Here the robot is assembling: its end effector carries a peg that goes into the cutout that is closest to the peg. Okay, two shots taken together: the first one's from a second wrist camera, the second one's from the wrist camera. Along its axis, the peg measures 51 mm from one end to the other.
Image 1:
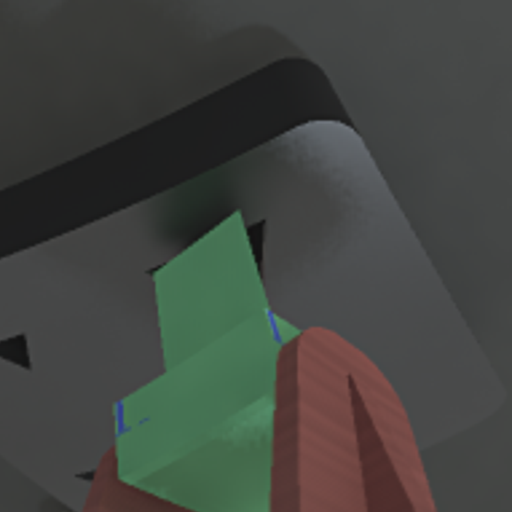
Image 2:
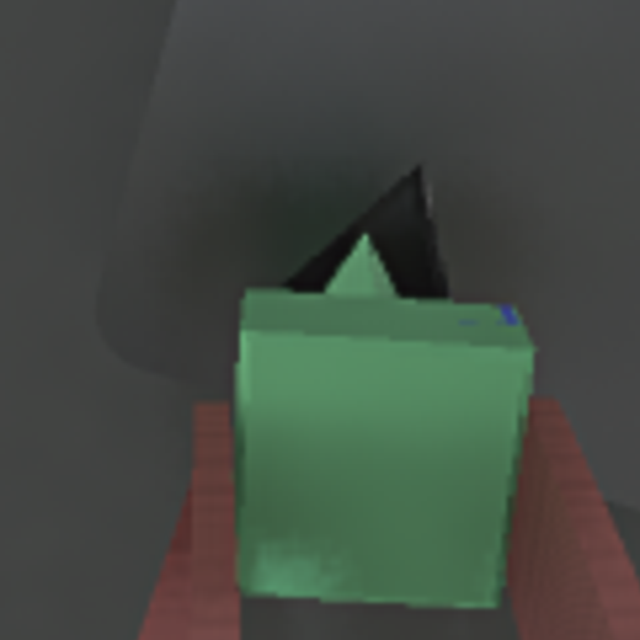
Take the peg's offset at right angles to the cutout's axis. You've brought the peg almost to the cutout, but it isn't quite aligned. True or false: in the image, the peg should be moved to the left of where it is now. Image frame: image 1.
False

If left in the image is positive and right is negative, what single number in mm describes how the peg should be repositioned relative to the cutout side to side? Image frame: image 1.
-0.9 mm

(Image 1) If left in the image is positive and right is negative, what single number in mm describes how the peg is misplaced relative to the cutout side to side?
+0.9 mm

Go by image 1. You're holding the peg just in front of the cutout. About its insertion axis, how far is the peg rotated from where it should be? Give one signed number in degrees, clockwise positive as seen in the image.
-14°

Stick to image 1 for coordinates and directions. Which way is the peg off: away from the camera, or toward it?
toward

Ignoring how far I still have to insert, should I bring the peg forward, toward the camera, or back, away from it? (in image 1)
I should bring it back.

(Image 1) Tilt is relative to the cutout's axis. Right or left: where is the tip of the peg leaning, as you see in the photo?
left

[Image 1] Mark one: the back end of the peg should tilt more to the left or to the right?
left
